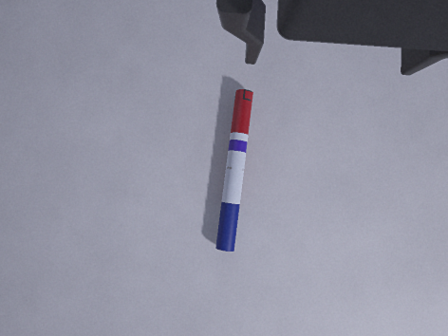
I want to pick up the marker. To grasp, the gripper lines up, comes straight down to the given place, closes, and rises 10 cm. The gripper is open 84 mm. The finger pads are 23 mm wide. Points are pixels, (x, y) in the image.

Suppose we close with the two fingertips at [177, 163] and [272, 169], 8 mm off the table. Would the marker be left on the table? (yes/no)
no
